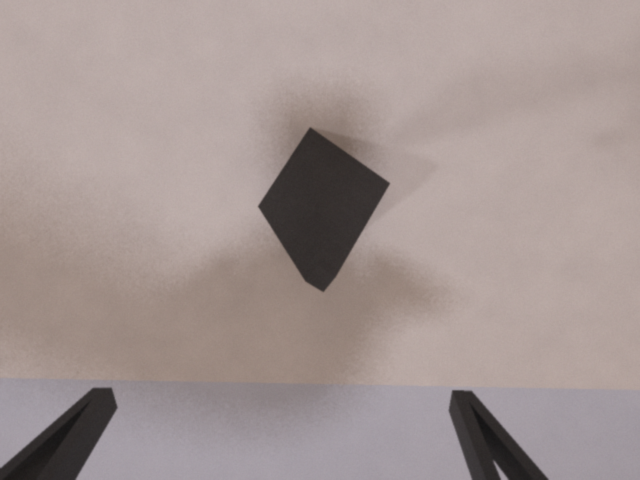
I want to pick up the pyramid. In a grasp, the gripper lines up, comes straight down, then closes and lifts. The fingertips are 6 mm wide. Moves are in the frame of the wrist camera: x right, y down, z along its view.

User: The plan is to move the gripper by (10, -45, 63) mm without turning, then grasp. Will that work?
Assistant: No.

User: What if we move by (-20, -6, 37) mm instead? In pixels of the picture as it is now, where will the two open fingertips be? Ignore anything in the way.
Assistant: (110, 332) and (346, 333)

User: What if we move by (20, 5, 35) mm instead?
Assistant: (237, 367) and (477, 368)

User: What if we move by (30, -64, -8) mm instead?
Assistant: (240, 96) and (611, 94)
